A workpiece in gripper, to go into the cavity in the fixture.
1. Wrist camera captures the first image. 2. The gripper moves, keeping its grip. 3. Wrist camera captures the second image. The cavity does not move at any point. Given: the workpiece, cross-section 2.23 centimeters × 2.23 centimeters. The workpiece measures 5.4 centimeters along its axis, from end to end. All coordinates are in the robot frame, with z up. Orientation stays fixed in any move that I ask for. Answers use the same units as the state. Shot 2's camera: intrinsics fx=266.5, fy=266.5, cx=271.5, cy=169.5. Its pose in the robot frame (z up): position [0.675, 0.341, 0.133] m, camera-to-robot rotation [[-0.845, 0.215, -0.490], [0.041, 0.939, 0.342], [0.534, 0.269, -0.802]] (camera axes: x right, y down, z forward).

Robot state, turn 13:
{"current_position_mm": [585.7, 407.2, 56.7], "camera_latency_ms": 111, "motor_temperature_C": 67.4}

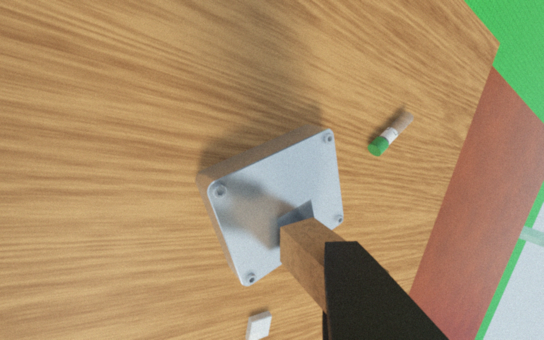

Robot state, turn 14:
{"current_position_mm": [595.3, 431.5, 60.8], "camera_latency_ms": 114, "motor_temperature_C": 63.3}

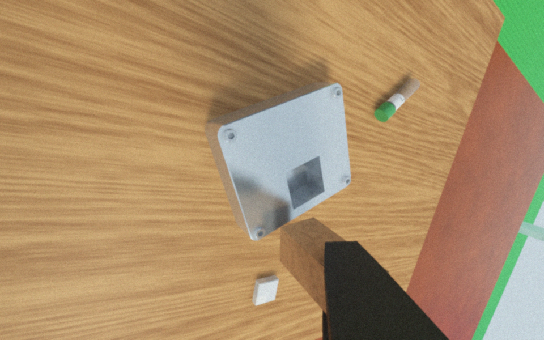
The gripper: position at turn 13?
[585.7, 407.2, 56.7]
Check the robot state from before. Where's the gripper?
[595.3, 431.5, 60.8]
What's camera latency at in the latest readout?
114 ms
